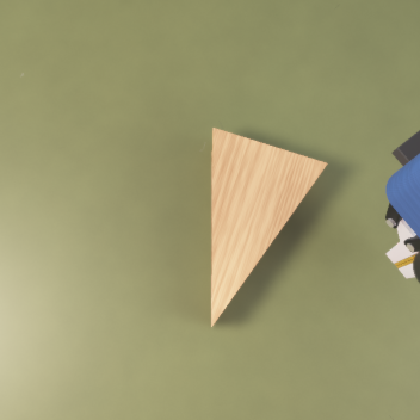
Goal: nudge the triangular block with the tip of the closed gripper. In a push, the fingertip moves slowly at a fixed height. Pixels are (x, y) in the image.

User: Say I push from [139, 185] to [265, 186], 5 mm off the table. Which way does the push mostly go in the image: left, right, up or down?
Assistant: right

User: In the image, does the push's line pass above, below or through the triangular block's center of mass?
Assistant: Above it

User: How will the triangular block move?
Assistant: It slides, and turns clockwise by about 45° (seen from above).
